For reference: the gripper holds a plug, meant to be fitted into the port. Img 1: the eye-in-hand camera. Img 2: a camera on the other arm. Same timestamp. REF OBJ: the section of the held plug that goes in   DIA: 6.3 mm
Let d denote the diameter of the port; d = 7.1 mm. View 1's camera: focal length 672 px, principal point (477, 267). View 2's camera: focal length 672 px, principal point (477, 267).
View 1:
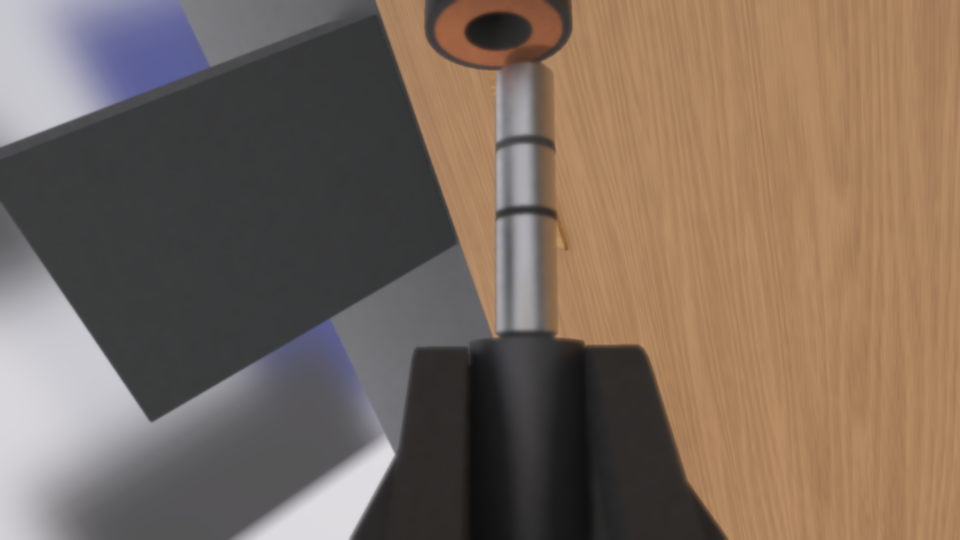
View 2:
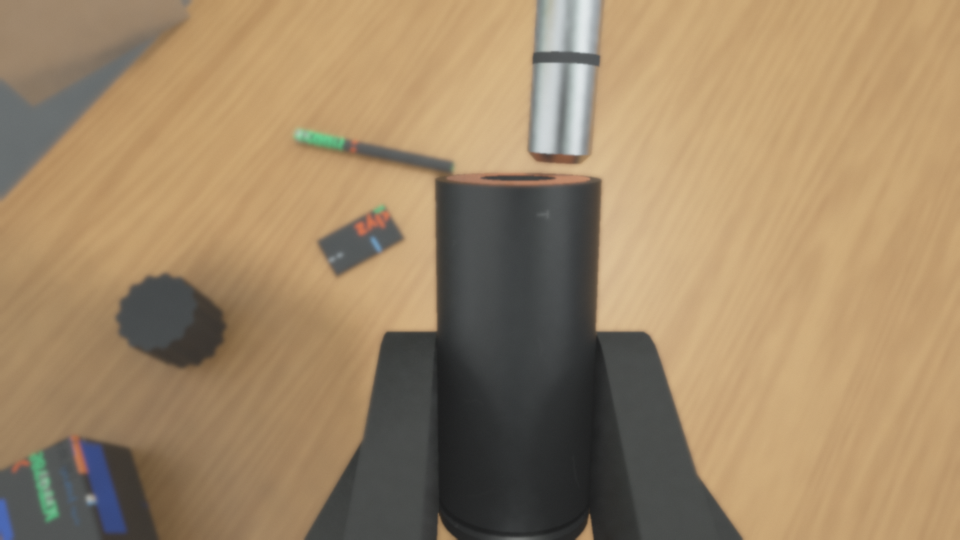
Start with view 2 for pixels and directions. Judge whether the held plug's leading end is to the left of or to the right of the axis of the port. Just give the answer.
Right

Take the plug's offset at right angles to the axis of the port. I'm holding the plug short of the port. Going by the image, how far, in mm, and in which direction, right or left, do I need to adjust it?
4 mm, left

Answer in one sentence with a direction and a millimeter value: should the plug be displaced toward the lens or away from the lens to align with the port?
It should be displaced 5 mm toward the lens.

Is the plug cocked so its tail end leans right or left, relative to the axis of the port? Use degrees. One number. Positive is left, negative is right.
-3

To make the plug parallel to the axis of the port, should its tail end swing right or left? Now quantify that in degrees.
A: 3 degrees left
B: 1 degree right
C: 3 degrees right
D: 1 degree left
A
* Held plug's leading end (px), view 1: (524, 68)
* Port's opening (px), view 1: (498, 31)
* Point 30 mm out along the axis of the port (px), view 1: (503, 320)
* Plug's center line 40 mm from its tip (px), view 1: (527, 444)
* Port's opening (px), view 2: (517, 178)
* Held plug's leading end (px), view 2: (558, 162)
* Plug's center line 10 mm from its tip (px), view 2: (566, 55)
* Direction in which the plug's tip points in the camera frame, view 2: [-0.05, 0.98, 0.21]
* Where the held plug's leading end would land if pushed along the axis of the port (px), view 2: (558, 174)
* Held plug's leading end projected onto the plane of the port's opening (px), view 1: (524, 59)

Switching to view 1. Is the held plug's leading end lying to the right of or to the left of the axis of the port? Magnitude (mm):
Right, 3 mm

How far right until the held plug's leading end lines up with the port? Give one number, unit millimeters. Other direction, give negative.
-3
